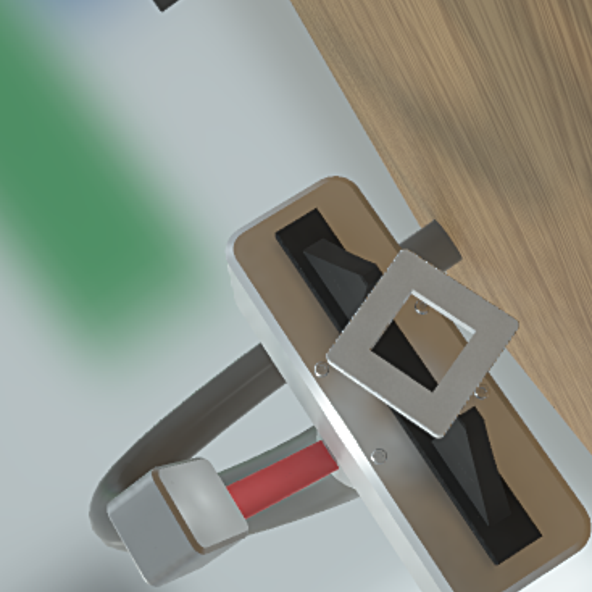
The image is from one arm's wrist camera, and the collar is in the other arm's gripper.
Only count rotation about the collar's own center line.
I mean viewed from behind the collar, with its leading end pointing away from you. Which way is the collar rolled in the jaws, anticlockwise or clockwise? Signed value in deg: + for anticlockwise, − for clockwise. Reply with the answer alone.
-22

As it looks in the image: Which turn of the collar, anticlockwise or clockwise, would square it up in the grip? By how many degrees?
clockwise, 22°

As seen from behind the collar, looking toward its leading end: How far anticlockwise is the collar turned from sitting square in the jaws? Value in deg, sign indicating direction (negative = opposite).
-22

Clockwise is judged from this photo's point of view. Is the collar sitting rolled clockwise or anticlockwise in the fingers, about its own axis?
anticlockwise
